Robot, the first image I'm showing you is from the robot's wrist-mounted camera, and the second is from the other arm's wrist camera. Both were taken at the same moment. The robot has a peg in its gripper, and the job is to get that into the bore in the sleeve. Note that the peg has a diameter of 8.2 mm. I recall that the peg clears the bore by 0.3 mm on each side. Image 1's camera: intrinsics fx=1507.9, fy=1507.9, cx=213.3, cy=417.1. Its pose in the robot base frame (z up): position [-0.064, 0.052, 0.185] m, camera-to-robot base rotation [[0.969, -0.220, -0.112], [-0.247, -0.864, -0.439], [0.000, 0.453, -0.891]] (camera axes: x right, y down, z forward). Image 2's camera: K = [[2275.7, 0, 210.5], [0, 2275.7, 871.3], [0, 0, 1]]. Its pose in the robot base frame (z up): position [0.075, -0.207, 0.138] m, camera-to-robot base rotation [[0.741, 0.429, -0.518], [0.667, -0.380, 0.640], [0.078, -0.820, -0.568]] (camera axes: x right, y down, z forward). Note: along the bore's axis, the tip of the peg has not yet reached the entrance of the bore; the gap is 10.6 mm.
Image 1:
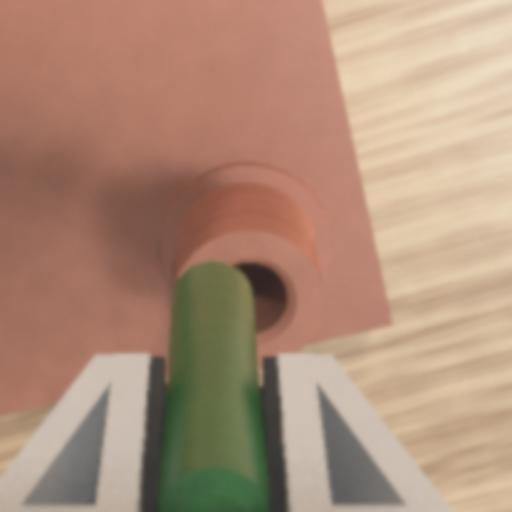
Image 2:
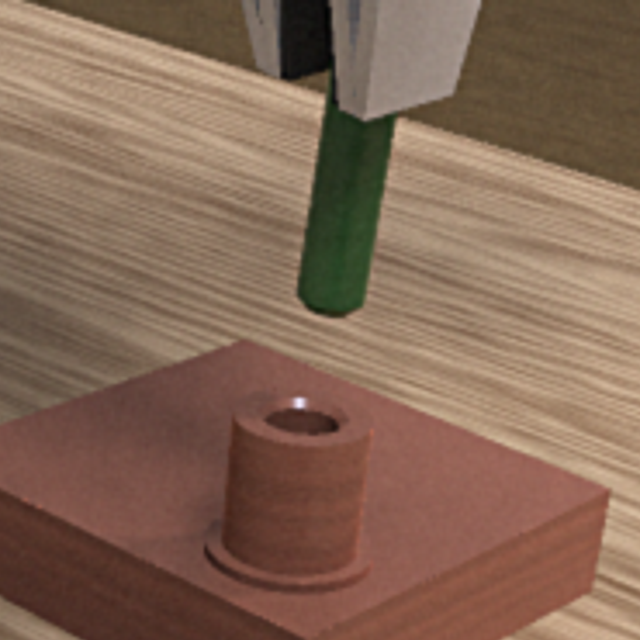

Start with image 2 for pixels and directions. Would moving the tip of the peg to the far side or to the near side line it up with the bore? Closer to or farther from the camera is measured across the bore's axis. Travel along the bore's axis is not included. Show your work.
Image 2: tip at [328, 309], bore at [303, 416]
Image 1: tip at [212, 295], bore at [248, 302]
Let g be the gap along the axis, d the offset away from image 2's camera, and s the offset to the right in image 2
s ≈ 1.6 mm
In image 2 it looks 12.2 mm out along the axis: 0.92 g + 0.39 d = 12.2
In image 1 it looks -0.9 mm out along the axis: 0.38 g - 0.61 d - 0.69 s = -0.9
Solving: g = 10.6 mm, d = 6.3 mm
=> Near side
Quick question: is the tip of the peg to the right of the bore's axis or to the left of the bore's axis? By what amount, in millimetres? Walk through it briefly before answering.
Tip at [328, 309], bore at [303, 416]
Gap along the axis ≈ 10.6 mm
Pushed straight in, it lands at [318, 396]
Its miss has a component of 13.3 px right
Scale that way ≈ 8.56 px/mm
Offset = 13.3 / 8.56 = 1.6 mm
=> Right, 1.6 mm
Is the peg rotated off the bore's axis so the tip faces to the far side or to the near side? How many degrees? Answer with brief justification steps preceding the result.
Tip at [328, 309]
20 mm back along its center line: [356, 135]
If it were straight, that would be at [347, 135]
The difference has a component of 1.8 px to the far side
At about 2.69 px/mm, that's 1.8 / 2.69 = 0.7 mm
Its tail end leans asin(0.7 / 20) = 2° that way, so its tip points to the near side
=> Near side, 2 degrees
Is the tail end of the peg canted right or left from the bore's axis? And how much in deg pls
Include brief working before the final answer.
Tip at [328, 309]
20 mm back along its center line: [356, 135]
If it were straight, that would be at [347, 135]
The difference has a component of 8.9 px right
At about 9.05 px/mm, that's 8.9 / 9.05 = 1.0 mm
Its tail end leans asin(1.0 / 20) = 3° that way, so its tip points left
=> Right, 3 degrees
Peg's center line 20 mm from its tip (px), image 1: [213, 368]
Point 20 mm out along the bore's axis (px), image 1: [253, 381]
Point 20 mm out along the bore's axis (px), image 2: [321, 247]
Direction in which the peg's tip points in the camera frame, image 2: [-0.13, 0.83, 0.54]
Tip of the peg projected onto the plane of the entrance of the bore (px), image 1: [212, 257]
